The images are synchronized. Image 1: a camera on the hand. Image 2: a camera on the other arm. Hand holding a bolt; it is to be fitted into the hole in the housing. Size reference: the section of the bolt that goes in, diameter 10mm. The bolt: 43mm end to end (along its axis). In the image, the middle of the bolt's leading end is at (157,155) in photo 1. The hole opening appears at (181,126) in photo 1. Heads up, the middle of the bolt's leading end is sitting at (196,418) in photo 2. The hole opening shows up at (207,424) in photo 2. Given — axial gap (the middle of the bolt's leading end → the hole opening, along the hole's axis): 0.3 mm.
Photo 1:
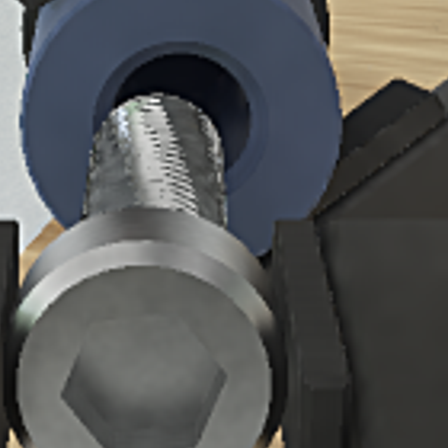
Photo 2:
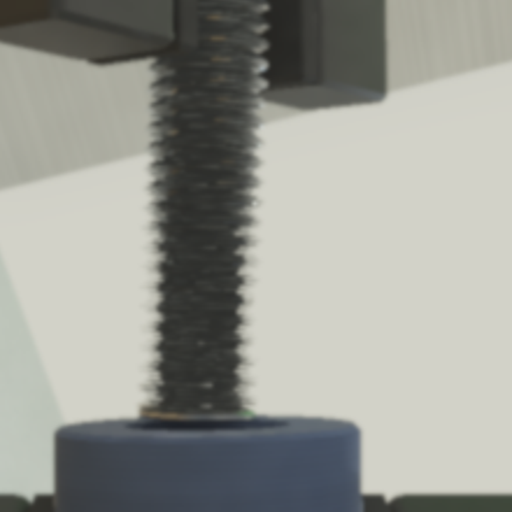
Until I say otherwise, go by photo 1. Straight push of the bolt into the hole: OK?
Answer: Not yet. Swing the bolt's rear end 2° away from the camera, pivoting on its leading end. Shift the bolt 1.8 mm right and 2.1 mm toward the camera. Then push it straight in.
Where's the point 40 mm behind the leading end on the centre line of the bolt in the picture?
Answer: (145,362)
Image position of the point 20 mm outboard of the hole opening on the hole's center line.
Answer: (186,220)
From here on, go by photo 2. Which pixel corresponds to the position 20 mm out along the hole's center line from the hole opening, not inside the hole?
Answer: (203,171)
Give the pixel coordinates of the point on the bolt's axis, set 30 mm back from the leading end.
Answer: (207,47)
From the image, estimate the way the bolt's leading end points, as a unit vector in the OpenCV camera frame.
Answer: [-0.03, 1.00, -0.01]
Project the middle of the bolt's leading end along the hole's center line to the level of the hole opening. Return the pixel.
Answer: (196,422)
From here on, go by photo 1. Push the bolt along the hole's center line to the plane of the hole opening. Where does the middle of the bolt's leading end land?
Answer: (157,153)
